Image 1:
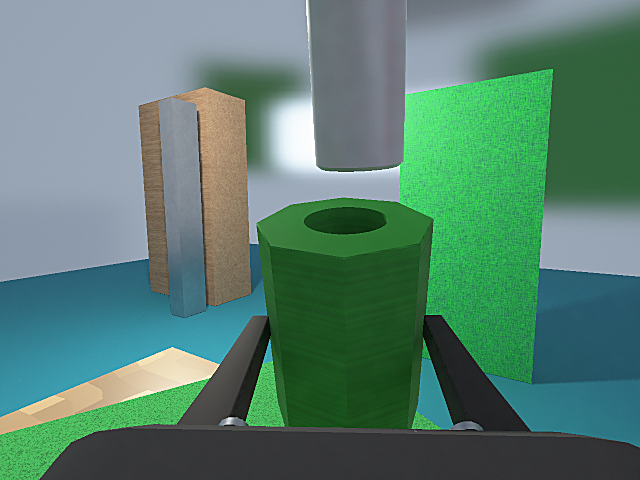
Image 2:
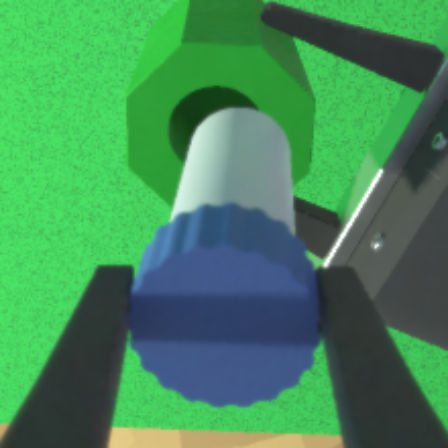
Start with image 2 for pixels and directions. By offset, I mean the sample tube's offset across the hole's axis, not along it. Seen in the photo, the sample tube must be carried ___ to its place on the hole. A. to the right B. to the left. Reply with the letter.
B
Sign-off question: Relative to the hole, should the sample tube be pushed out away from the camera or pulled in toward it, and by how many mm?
Out away from the camera, 1.5 mm
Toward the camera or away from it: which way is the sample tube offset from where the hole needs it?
Toward
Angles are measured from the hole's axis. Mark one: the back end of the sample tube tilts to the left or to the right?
left
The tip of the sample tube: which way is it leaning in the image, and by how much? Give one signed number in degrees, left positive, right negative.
-4°
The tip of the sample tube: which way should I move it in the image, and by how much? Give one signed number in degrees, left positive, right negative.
4°
